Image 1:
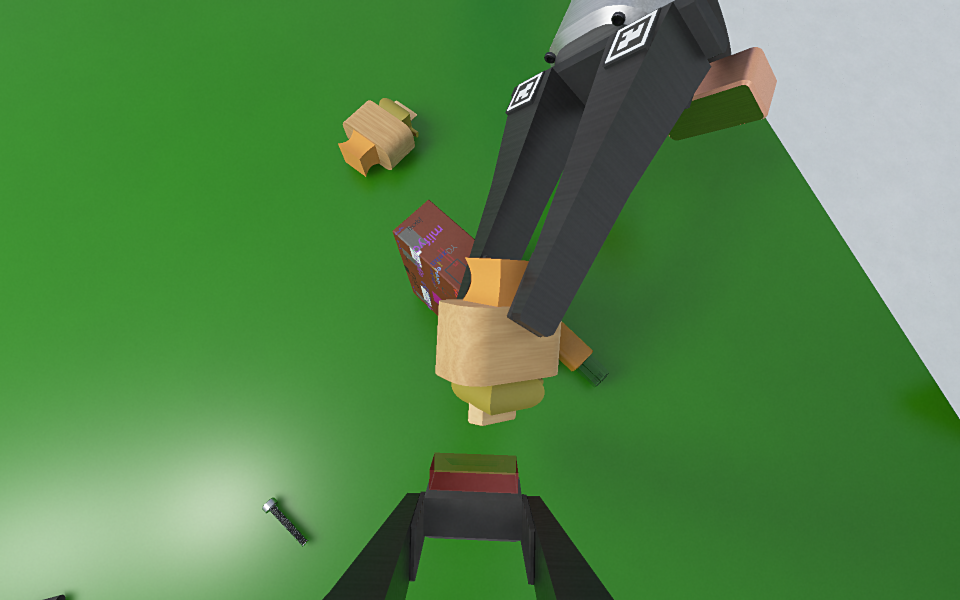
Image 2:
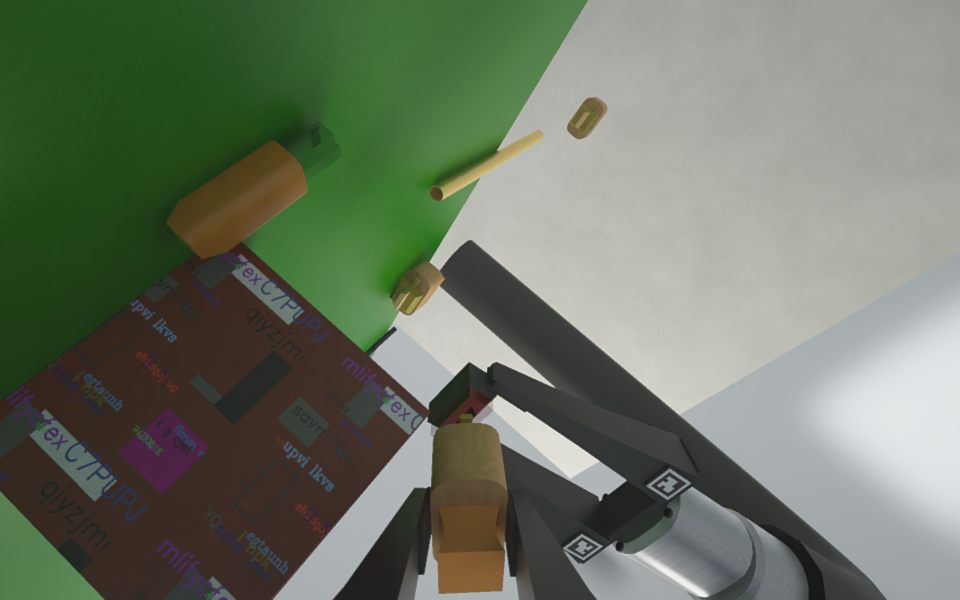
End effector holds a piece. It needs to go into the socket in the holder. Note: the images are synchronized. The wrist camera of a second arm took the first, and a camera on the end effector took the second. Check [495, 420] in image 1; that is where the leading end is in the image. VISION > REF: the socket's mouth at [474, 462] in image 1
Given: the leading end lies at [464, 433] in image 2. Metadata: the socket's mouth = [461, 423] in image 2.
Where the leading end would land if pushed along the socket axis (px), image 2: [464, 410]
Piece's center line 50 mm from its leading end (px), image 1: [503, 279]
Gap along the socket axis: 1.38 cm
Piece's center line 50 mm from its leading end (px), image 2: [469, 550]
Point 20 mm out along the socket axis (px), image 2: [461, 458]
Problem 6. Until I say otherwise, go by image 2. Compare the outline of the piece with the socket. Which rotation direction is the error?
Counterclockwise
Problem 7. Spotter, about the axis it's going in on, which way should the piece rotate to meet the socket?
Clockwise
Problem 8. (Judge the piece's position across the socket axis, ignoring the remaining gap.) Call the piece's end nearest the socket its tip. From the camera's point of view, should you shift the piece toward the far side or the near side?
The far side
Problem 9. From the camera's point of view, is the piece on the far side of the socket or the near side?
The near side
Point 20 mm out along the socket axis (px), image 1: [475, 406]
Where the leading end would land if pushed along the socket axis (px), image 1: [494, 458]
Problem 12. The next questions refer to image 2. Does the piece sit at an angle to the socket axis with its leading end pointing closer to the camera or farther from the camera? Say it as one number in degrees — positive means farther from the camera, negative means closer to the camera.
2
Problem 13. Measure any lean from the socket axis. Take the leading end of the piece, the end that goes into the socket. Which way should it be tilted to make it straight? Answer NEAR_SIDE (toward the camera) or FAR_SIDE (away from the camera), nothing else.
NEAR_SIDE
